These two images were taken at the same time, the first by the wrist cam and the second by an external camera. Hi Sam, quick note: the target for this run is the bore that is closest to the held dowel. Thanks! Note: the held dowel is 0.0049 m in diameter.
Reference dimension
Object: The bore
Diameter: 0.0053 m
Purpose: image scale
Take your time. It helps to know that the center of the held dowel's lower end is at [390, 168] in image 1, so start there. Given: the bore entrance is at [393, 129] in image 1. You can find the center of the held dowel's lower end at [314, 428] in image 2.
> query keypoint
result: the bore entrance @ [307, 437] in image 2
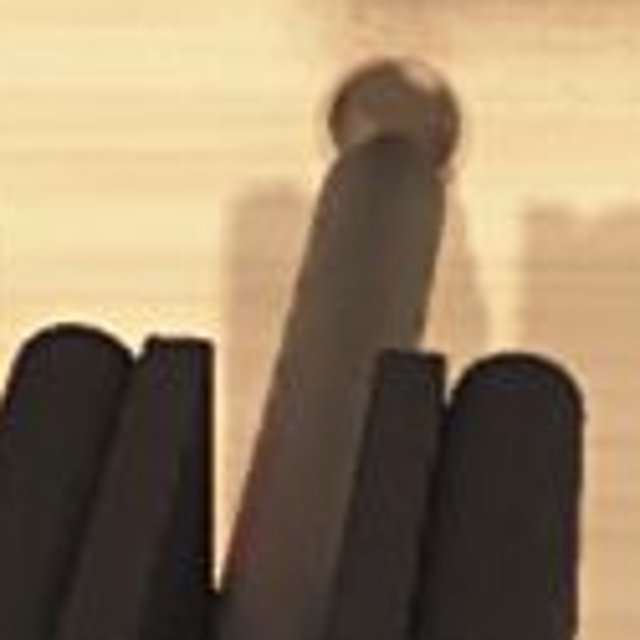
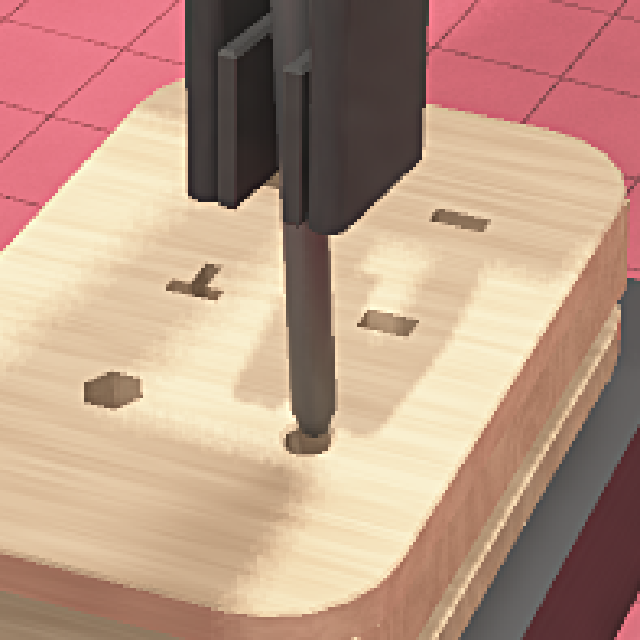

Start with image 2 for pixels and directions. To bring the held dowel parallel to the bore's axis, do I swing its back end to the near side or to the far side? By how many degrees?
0°

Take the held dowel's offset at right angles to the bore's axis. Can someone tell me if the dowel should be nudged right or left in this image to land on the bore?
It should be nudged left.

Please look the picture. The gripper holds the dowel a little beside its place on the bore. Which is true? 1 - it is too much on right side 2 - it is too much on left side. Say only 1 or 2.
1

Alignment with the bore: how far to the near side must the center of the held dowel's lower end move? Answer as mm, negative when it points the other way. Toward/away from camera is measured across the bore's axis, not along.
1

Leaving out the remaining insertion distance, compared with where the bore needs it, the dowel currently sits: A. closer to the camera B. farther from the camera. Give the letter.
B
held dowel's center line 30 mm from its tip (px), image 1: [302, 566]
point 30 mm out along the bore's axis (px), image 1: [301, 514]
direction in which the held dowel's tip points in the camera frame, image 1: [0.08, -0.28, 0.96]
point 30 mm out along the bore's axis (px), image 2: [297, 205]
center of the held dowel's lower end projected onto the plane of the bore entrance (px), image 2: [314, 429]
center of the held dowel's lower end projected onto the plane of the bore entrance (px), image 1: [391, 166]

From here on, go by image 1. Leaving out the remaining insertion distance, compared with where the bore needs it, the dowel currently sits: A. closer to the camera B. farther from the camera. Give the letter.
B
